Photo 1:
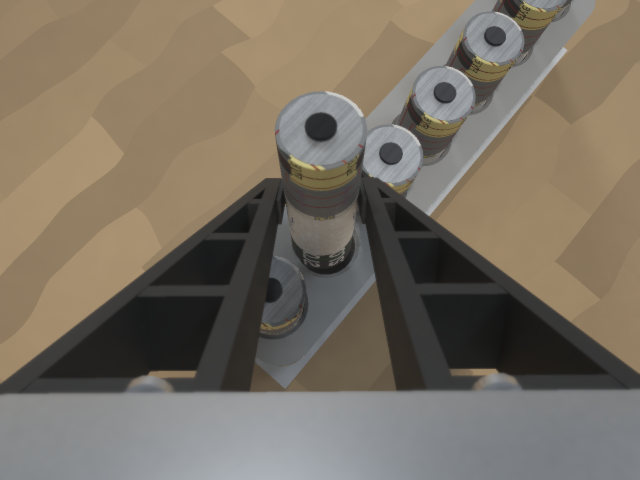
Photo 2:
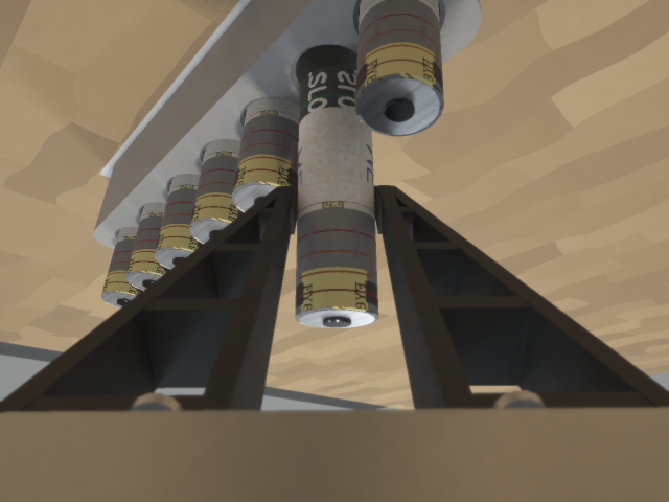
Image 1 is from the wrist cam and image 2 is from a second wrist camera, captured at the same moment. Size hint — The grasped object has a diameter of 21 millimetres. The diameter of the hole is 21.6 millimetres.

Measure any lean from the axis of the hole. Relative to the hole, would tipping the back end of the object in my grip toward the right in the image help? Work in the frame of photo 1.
Yes
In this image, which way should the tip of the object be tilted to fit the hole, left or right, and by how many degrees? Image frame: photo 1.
Left, 3.4 degrees
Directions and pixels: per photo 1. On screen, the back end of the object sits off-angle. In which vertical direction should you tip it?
Down
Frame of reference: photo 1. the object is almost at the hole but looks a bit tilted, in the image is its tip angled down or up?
its tip is angled down.
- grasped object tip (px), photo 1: (321, 240)
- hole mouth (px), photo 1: (325, 244)
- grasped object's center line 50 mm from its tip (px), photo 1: (321, 171)
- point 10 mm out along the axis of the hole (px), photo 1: (327, 237)
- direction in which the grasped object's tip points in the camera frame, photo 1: [0.01, 0.36, 0.93]
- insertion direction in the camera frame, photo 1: [-0.05, 0.24, 0.97]
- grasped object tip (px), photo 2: (335, 89)
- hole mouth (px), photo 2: (330, 76)
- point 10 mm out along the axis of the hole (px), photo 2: (328, 101)
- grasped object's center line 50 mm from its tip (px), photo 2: (336, 245)
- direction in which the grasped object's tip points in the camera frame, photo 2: [-0.01, -0.93, 0.36]
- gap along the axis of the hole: 0.48 cm
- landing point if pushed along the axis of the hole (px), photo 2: (336, 77)
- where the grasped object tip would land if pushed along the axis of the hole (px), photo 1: (321, 243)
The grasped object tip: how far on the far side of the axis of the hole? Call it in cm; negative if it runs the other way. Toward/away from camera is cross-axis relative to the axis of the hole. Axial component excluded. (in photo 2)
0.01
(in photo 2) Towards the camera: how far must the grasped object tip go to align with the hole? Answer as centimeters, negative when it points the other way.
0.01
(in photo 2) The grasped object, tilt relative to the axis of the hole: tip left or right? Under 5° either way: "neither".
neither
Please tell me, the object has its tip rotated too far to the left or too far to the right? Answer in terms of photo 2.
Too far to the left.
